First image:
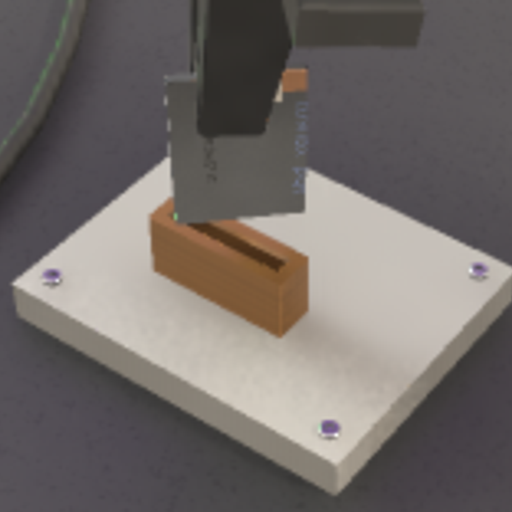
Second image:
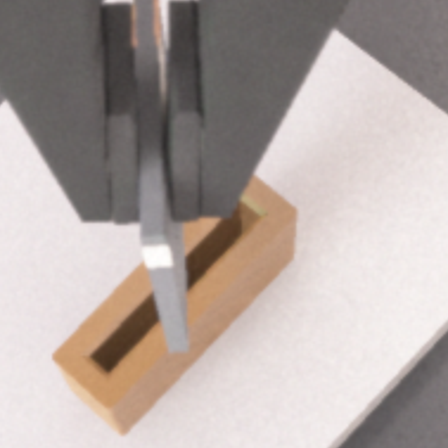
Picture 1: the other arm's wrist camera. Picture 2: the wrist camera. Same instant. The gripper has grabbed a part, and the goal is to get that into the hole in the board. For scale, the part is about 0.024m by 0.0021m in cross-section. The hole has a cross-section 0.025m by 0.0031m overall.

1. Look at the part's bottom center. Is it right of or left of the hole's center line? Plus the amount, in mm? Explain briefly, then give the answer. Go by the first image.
Bottom at [240, 215], hole at [228, 236]
Gap along the axis ≈ 5.3 mm
Pushed straight in, it lands at [240, 237]
Its miss has a component of 12.7 px right
Scale that way ≈ 5.38 px/mm
Offset = 12.7 / 5.38 = 2.4 mm
Answer: Right, 2.4 mm

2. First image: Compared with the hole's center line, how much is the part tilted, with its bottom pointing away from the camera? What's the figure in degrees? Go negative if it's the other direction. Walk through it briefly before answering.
Bottom at [240, 215]
10 mm back along its center line: [239, 173]
If it were straight, that would be at [239, 173]
The difference has a component of 0.0 px towards the camera
At about 3.64 px/mm, that's 0.0 / 3.64 = 0.0 mm
Its tail end leans asin(0.0 / 10) = 0° that way
Answer: 0

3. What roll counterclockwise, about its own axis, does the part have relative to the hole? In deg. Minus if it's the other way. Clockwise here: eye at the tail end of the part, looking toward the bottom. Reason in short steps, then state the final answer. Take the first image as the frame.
Across its bottom, its midline runs from [174, 222] to [304, 209]
Matched to the hole, that would run from [188, 189] to [292, 242]
So it's rolled about 45° counterclockwise
Answer: 45
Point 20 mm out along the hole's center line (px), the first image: [225, 152]
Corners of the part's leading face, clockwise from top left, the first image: [174, 218], [303, 205], [305, 213], [175, 226]
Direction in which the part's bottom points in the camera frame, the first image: [-0.04, 0.66, 0.75]
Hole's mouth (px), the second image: [174, 284]
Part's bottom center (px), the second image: [174, 246]
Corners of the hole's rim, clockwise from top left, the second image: [240, 197], [260, 213], [108, 372], [88, 354]
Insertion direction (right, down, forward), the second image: [0.13, 0.22, 0.97]
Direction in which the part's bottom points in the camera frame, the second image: [0.13, 0.22, 0.97]
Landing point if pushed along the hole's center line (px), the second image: [178, 264]
